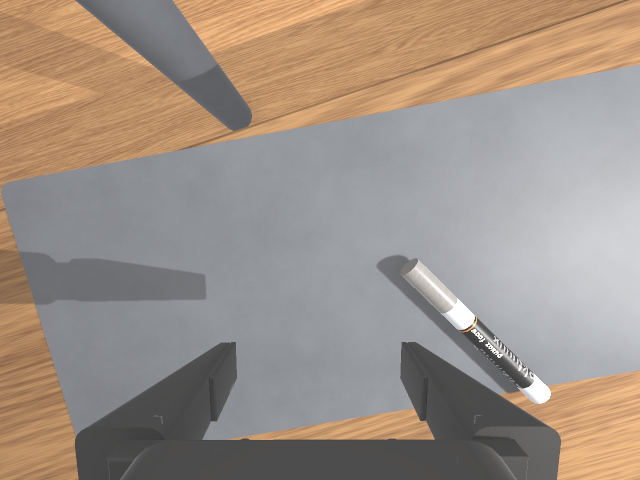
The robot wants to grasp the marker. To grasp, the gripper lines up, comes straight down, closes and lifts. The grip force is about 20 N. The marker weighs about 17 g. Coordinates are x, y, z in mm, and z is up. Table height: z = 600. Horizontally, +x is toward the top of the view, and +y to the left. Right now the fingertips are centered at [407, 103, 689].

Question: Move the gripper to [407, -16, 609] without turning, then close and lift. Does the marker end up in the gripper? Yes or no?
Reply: No

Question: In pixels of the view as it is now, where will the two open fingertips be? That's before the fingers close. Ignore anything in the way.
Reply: [435, 300] and [536, 300]

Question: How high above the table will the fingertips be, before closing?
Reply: 9 mm

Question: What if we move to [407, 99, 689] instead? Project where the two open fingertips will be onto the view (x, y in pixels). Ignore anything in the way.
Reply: [245, 359] and [408, 359]

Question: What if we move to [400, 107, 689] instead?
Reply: [228, 375] and [391, 375]
